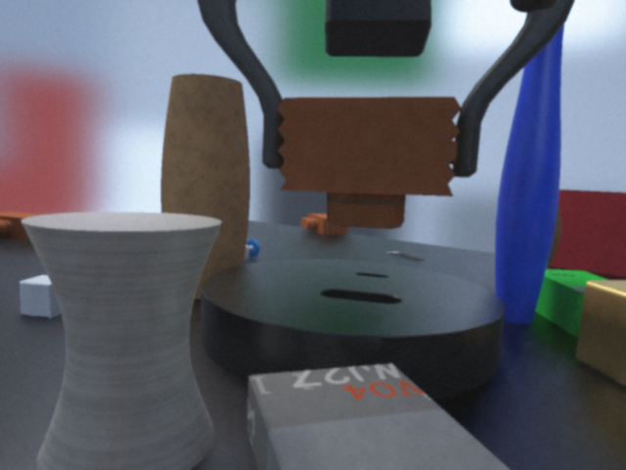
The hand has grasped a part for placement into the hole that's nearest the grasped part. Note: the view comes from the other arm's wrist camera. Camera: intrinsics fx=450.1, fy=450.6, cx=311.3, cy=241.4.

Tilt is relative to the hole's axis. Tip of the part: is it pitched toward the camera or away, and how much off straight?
Away, 10.4°
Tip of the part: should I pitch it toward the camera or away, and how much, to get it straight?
Toward, 10.4°
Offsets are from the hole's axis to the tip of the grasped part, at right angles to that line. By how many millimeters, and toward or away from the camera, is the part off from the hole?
3.8 mm away from the camera.
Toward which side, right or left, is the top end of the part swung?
left
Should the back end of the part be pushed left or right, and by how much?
Right, 1.7°
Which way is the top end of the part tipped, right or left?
It's tipped left.
